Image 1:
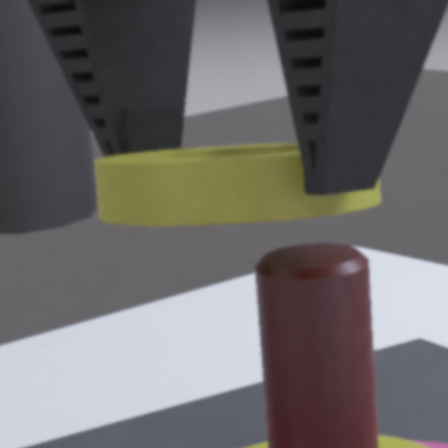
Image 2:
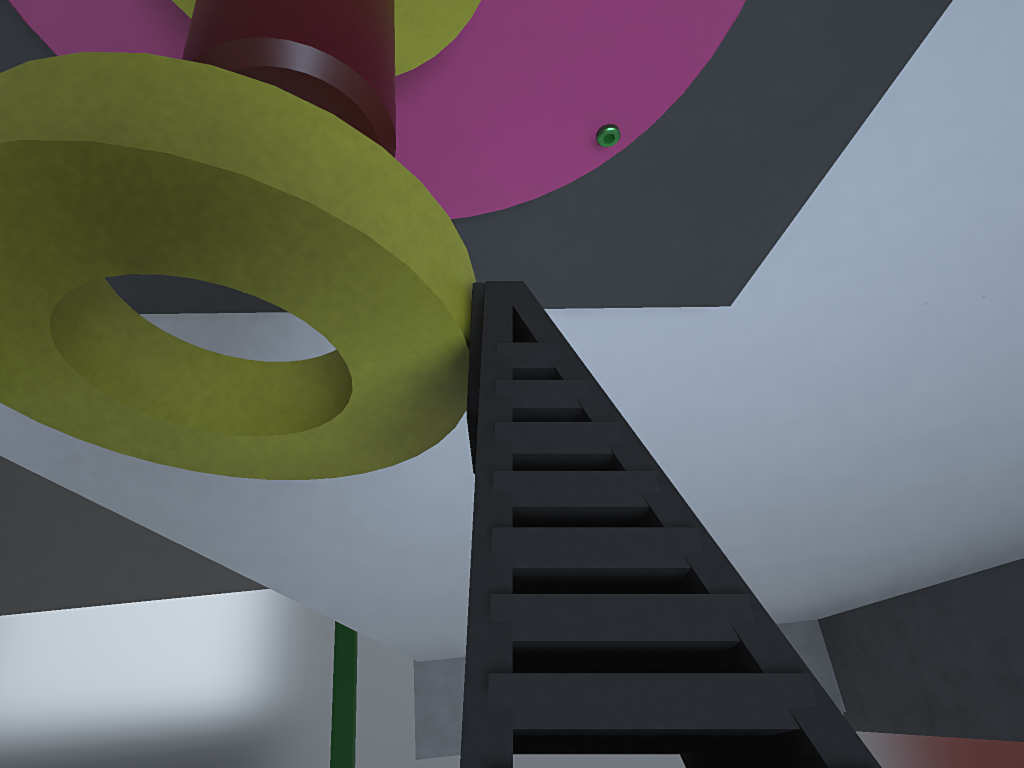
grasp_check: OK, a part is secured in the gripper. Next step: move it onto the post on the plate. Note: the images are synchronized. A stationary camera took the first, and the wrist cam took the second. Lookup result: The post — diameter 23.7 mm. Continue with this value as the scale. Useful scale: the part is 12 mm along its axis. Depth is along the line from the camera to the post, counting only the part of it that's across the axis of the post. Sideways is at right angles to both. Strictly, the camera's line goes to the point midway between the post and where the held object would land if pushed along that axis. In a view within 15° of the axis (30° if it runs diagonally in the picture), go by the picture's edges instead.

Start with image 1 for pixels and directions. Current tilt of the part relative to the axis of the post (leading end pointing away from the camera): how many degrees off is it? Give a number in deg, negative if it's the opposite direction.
-8
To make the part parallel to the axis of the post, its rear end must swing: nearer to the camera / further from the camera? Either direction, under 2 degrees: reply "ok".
nearer
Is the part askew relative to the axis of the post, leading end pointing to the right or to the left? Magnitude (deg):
left, 1 degree
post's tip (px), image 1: [311, 255]
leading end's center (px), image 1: [239, 210]
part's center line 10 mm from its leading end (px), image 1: [236, 160]
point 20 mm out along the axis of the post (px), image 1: [305, 159]
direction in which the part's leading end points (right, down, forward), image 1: [0.06, 0.98, 0.19]
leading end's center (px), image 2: [238, 288]
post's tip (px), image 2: [289, 148]
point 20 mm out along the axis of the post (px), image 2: [274, 293]
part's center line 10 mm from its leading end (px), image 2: [216, 356]
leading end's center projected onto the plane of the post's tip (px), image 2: [247, 222]
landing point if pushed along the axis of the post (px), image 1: [243, 260]
